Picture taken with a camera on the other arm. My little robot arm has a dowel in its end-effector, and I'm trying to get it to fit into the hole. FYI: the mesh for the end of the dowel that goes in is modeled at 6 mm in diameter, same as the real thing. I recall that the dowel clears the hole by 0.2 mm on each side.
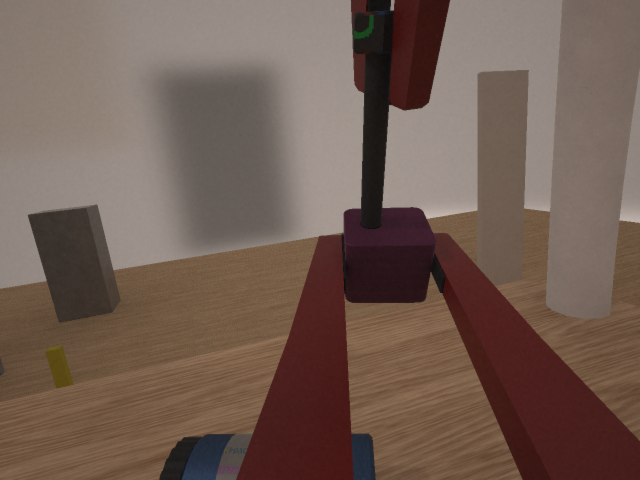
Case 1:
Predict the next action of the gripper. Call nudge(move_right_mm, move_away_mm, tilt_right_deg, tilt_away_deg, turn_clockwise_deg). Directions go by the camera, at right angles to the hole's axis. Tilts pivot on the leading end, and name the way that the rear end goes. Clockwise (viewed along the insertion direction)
nudge(0.0, 0.0, 0, 0, 0)
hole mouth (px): x=370, y=223
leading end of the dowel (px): x=370, y=222
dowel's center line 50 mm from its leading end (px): x=380, y=20
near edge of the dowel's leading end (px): x=370, y=228
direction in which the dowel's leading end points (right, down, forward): [0.05, 0.83, 0.55]

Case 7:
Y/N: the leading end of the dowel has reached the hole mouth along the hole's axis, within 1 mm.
yes
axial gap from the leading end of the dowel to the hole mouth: 0 mm
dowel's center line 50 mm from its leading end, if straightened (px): x=380, y=20
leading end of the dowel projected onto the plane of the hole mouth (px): x=370, y=223
